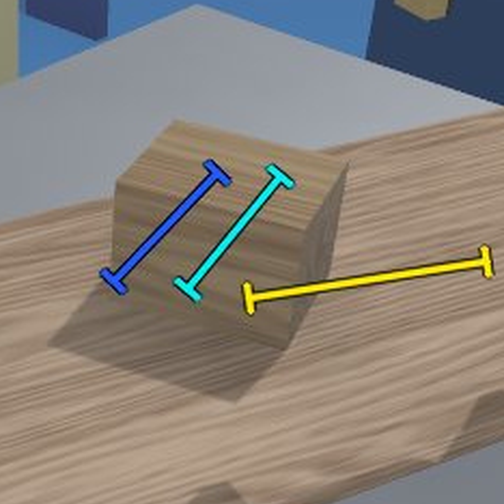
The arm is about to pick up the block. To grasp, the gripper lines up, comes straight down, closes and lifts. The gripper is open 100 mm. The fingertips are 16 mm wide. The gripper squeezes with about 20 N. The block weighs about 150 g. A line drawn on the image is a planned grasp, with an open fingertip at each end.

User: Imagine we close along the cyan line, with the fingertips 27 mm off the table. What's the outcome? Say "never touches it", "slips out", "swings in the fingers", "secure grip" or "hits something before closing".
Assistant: secure grip
